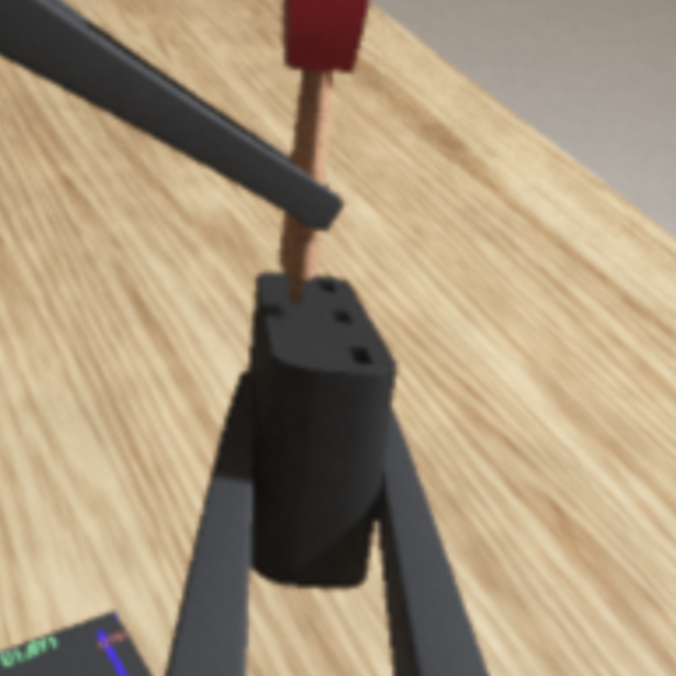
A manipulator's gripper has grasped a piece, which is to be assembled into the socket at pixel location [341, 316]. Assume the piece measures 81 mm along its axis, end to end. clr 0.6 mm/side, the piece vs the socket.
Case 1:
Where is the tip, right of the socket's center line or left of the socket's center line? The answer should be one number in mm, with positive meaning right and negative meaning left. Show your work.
Tip at [294, 298], socket at [341, 316]
Gap along the axis ≈ 2.8 mm
Pushed straight in, it lands at [293, 313]
Its miss has a component of 48.7 px left
Scale that way ≈ 5.39 px/mm
Offset = 48.7 / 5.39 = 9.0 mm
Answer: -9.0

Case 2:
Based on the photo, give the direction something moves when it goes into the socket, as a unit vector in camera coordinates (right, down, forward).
[-0.07, 0.94, 0.32]

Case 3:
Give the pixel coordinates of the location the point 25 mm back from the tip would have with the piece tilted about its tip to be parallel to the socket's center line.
[309, 162]
